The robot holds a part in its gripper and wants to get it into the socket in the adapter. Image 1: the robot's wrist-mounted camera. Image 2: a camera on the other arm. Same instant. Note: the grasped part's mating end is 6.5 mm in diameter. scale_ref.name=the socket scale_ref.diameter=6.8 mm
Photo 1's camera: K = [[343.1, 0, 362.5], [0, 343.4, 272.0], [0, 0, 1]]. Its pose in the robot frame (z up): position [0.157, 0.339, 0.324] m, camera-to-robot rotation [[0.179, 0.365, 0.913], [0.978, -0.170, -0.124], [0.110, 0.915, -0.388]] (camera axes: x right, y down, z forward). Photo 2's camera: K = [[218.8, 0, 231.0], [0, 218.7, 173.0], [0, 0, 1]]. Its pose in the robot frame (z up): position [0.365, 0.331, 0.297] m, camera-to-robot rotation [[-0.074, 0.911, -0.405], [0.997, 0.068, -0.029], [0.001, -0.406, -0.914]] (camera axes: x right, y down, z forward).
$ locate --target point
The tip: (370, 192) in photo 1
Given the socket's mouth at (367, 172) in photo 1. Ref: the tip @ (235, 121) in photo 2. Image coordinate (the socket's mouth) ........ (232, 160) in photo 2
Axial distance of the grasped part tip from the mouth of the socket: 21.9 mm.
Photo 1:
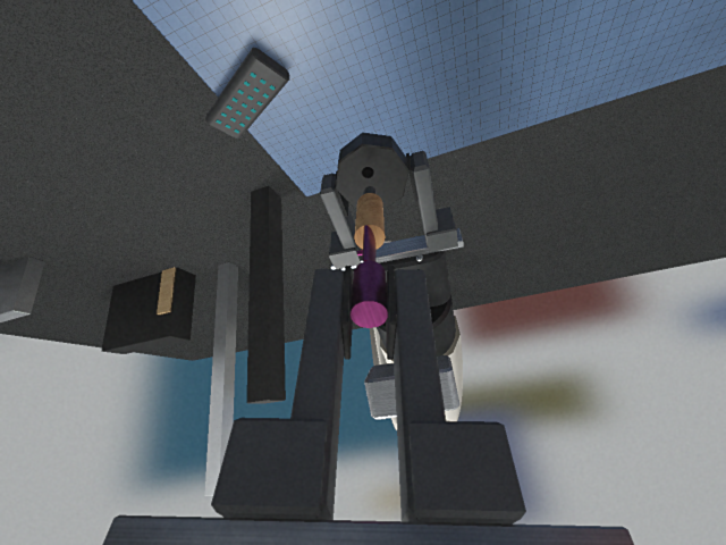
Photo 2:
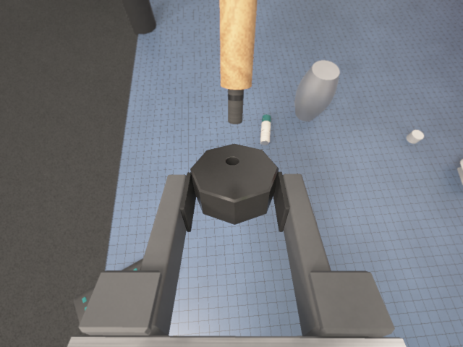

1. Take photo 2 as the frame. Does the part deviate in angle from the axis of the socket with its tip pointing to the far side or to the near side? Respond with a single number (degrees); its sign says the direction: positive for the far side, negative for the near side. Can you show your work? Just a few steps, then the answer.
If it were straight, the part would be seen about 62° from end-on
It's seen about 68° from end-on
Its back end leans 68 - 62 = 6° to the far side, so its tip points to the near side
Answer: -6
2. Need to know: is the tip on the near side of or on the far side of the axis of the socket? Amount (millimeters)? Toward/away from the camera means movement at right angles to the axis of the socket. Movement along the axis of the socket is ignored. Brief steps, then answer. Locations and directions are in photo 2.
Photo 2: tip at (235, 121), socket at (232, 160)
Photo 1: tip at (370, 192), socket at (367, 172)
Let g be the gap along the axis, d the offset away from photo 2's camera, and s the offset to the right in photo 2
s ≈ 1.5 mm
In photo 2 it looks 17.3 mm out along the axis: 0.79 g + 0.62 d - 0.01 s = 17.3
In photo 1 it looks 9.6 mm out along the axis: 0.46 g - 0.85 d - 0.25 s = 9.6
Solving: g = 21.8 mm, d = 0.1 mm
Answer: Far side, 0.1 mm
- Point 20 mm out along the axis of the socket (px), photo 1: (367, 191)
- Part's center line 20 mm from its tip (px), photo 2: (236, 72)
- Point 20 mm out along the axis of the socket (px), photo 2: (231, 125)
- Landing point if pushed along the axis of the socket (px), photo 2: (235, 160)
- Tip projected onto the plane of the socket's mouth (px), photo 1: (370, 171)
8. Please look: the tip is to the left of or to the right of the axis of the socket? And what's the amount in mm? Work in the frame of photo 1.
Right, 1.4 mm
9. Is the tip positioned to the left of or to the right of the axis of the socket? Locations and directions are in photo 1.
Right
